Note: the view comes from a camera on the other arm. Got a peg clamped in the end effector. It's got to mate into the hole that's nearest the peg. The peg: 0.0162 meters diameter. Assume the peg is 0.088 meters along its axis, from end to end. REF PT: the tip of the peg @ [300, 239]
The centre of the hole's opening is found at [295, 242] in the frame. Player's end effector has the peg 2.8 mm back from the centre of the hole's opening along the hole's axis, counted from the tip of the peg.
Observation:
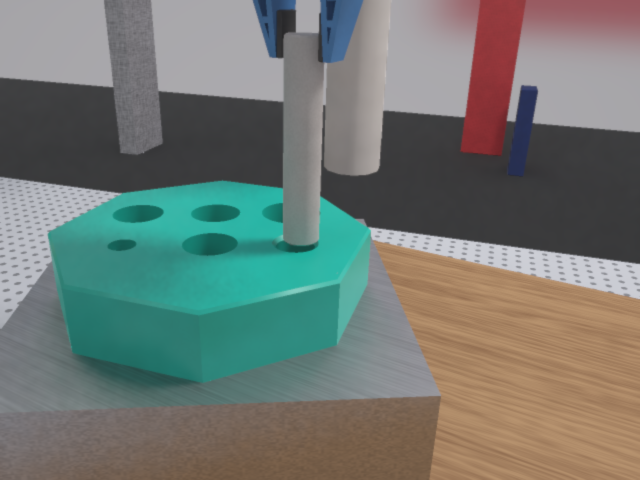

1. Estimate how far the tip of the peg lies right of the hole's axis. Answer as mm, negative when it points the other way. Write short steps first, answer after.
Tip at [300, 239], hole at [295, 242]
Gap along the axis ≈ 2.8 mm
Pushed straight in, it lands at [300, 245]
Its miss has a component of 5.3 px right
Scale that way ≈ 2.2 px/mm
Offset = 5.3 / 2.2 = 2.4 mm
Answer: 2.4

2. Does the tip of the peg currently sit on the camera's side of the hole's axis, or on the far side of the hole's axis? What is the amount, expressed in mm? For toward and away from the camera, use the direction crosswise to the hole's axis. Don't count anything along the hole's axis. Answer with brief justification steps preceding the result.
Tip at [300, 239], hole at [295, 242]
Gap along the axis ≈ 2.8 mm
Pushed straight in, it lands at [300, 245]
Its miss has a component of 2.1 px towards the camera
Scale that way ≈ 0.9 px/mm
Offset = 2.1 / 0.9 = 2.3 mm
Answer: Camera's side, 2.3 mm

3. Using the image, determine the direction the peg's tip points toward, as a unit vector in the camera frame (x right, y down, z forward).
[-0.03, 0.91, 0.40]

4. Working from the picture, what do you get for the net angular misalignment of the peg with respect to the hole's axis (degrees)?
0°
